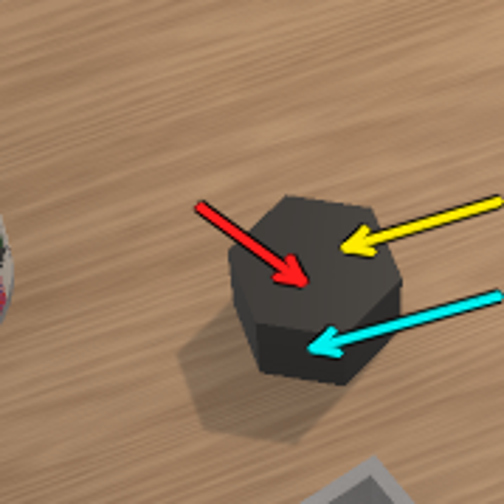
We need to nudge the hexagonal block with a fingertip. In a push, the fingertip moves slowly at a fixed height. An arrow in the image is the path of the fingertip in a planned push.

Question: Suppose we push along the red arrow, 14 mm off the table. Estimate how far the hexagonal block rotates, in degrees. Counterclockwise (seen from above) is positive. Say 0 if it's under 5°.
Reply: 0
